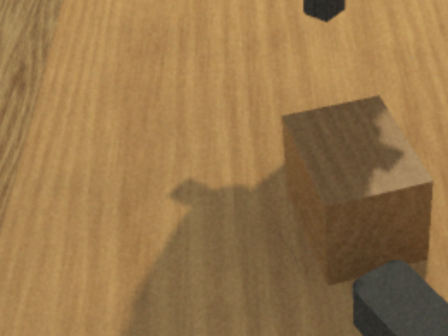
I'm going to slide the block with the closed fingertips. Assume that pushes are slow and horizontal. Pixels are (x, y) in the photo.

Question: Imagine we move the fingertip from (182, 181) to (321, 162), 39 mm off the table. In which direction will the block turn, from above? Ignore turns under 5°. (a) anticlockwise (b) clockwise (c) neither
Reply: c
